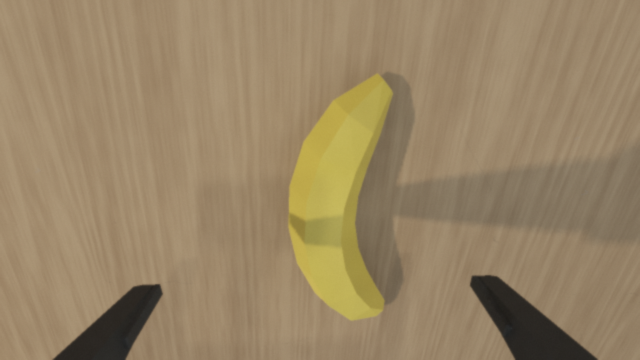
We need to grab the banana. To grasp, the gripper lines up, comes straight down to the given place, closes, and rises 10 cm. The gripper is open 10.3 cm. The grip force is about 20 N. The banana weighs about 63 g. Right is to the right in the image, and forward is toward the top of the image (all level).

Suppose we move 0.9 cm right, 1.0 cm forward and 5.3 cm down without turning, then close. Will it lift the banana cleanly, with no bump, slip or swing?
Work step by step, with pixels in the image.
Open fingertips: (225, 192) and (441, 187)
Their height above the table: 0.6 cm
Way in: clear.
The fingers overlap it by 2.1 cm from their tips.
Width at the pads: 3.1 cm
Once gripped, the pads press on it about 10° from head-on.
Weight: about 63 g
Center of mass: (336, 223), 1.5 cm horizontally from the middle of where it's gripped
The pads can hold that.
Answer: Yes.

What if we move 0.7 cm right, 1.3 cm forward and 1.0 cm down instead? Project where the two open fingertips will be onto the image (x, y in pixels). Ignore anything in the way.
(188, 237) and (485, 230)
